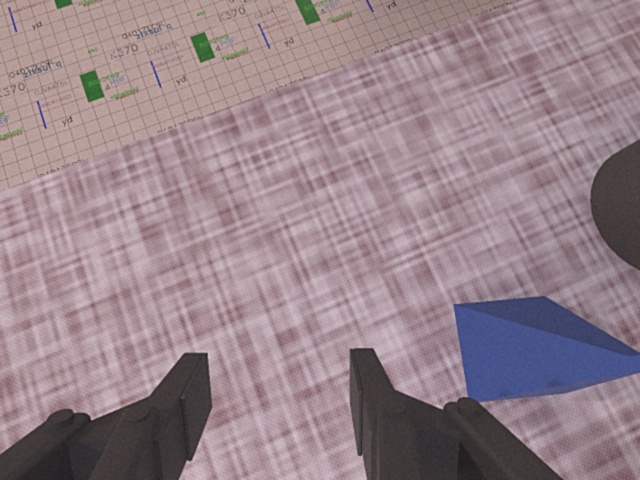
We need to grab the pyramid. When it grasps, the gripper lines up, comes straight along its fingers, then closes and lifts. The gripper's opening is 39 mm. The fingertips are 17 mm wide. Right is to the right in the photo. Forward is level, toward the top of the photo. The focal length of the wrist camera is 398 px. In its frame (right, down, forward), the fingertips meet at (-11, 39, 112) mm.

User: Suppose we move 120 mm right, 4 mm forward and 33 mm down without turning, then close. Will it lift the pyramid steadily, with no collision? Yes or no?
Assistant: Yes

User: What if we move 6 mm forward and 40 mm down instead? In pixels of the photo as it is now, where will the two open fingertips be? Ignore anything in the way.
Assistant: (237, 348) and (340, 345)

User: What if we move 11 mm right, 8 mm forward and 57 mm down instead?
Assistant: (272, 342) and (364, 340)

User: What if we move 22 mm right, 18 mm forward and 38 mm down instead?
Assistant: (294, 316) and (396, 313)

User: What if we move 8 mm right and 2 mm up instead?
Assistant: (236, 381) and (377, 377)
